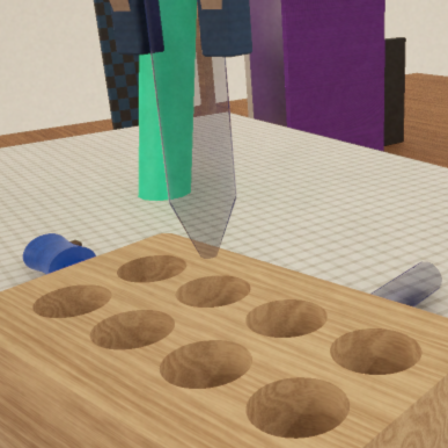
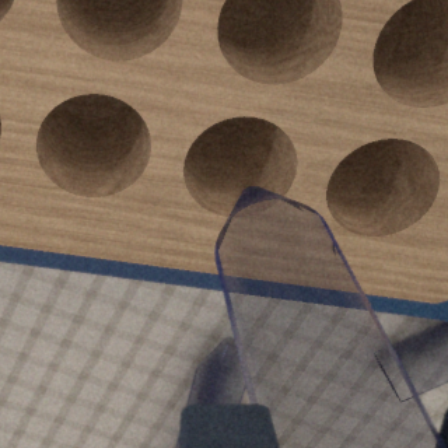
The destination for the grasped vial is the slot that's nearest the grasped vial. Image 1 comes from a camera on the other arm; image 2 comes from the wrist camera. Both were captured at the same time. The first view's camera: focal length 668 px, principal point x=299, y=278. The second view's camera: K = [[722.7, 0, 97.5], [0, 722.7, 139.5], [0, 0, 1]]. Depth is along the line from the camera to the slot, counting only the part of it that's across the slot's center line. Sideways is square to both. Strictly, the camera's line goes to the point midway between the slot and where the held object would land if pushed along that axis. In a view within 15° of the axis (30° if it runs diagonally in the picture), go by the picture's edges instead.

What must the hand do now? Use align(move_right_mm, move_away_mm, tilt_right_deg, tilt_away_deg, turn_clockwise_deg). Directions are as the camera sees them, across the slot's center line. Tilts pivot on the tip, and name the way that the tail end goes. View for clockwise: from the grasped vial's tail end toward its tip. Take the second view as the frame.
align(-0.3, -0.2, 0, 0, 0)
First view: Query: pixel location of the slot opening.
x=213, y=290
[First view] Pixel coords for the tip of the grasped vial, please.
x=208, y=255
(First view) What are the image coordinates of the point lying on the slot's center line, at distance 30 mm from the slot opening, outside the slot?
x=202, y=187
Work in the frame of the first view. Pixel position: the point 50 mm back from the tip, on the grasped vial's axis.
x=189, y=66
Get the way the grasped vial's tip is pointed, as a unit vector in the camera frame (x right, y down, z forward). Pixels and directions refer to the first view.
[0.04, 0.91, 0.41]
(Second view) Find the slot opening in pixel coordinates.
x=240, y=168
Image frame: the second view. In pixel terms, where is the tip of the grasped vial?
x=253, y=197
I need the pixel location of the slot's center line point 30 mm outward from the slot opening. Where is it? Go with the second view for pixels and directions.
x=276, y=262
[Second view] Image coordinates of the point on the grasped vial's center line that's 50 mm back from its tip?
x=339, y=423
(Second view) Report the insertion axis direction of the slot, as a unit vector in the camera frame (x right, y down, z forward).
[0.00, -0.43, 0.90]
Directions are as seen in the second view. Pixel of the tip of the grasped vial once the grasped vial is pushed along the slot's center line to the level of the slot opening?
x=242, y=168
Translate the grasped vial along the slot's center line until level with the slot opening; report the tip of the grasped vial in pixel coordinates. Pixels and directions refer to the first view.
x=212, y=290
